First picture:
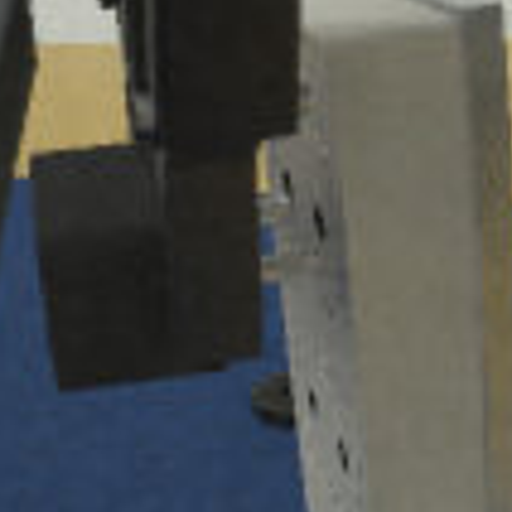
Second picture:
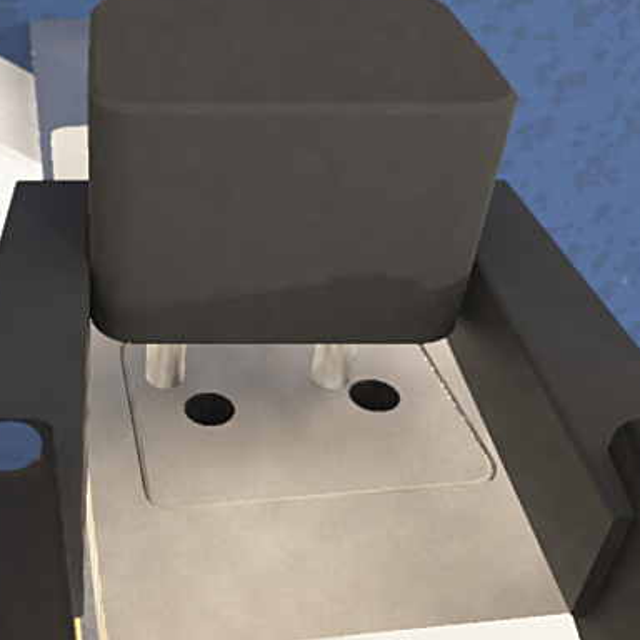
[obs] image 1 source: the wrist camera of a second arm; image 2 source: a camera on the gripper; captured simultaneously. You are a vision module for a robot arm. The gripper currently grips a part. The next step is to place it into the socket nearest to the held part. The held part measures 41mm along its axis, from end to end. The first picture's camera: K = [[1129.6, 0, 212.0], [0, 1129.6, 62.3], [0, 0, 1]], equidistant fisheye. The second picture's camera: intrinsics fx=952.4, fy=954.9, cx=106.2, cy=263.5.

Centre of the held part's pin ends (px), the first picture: [305, 233]
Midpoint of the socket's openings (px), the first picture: [302, 203]
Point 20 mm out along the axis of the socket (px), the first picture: [178, 227]
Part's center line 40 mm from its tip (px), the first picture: [46, 267]
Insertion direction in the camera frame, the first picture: [0.97, -0.17, 0.16]
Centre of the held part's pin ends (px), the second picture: [247, 379]
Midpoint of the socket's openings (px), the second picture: [292, 402]
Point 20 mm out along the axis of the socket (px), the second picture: [308, 251]
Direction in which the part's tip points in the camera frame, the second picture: [0.00, 0.81, 0.58]
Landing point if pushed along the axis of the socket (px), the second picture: [246, 386]
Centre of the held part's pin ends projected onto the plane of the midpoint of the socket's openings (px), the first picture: [312, 231]

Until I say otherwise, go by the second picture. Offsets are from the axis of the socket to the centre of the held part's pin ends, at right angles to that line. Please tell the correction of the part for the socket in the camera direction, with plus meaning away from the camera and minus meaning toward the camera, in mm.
-1.8 mm

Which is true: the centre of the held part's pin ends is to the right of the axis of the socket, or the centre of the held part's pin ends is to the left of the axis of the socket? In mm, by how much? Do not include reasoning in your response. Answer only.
Left, 5.2 mm

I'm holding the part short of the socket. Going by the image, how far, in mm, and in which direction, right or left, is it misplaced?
5.2 mm, left

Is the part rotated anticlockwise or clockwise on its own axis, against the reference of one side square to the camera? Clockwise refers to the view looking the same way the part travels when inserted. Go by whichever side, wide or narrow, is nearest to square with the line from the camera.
Anticlockwise

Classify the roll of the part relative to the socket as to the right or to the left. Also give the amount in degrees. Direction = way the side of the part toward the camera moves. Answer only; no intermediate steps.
Left, 5 degrees

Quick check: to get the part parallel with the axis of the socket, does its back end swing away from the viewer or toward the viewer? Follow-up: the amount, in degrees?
Away, 3 degrees

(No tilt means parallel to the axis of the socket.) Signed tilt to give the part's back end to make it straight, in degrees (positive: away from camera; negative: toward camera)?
+3°

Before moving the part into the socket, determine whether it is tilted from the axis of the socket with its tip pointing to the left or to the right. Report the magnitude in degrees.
Left, 2 degrees

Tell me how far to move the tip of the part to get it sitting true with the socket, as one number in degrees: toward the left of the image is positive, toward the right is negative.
-2°

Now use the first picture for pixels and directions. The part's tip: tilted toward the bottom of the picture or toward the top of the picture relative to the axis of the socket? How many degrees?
Down, 3 degrees

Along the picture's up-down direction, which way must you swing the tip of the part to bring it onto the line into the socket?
Upward
